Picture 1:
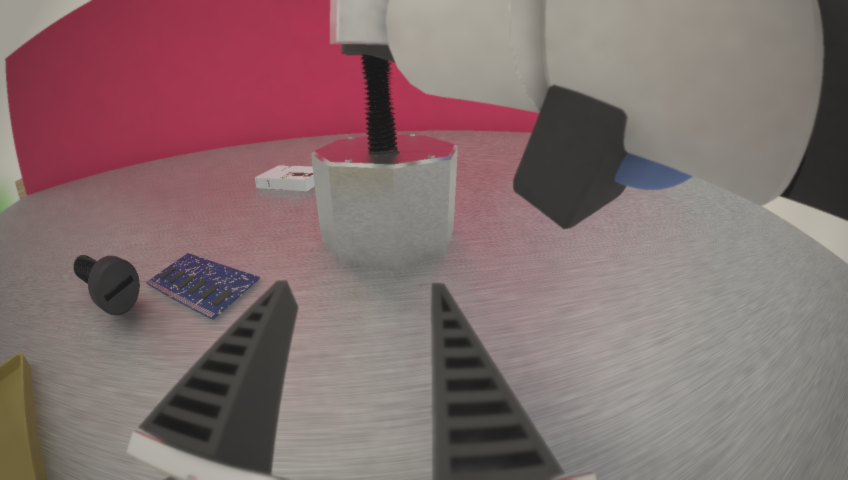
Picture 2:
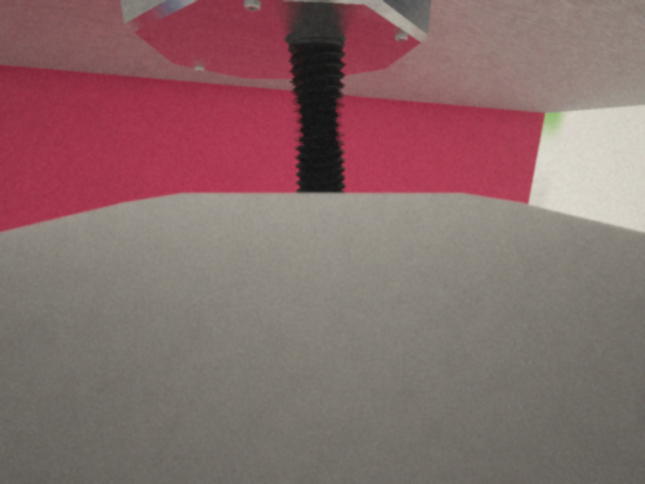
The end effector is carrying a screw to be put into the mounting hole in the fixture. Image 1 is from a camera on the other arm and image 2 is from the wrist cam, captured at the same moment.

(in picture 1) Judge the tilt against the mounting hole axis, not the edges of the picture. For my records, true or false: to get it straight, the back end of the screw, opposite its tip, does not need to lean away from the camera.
True
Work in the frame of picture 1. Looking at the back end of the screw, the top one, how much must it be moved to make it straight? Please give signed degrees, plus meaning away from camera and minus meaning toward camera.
-3°
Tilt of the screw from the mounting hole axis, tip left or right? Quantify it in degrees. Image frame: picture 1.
right, 3 deg
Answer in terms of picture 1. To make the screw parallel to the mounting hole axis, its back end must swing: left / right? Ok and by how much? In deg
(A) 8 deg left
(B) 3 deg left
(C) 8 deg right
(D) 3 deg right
D
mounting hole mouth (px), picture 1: (384, 152)
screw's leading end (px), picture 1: (383, 151)
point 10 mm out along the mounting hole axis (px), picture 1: (383, 137)
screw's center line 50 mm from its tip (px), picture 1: (377, 74)
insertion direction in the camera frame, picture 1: [-0.01, 0.88, 0.48]
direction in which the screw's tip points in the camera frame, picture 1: [0.05, 0.90, 0.44]
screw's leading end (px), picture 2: (316, 43)
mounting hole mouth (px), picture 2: (315, 40)
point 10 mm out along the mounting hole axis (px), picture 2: (315, 73)
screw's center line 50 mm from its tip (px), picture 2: (321, 190)
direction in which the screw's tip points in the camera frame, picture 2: [-0.03, -0.93, -0.36]
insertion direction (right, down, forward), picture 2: [-0.01, -0.96, -0.29]
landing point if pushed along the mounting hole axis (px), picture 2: (316, 40)
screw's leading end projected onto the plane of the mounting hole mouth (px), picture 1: (383, 152)
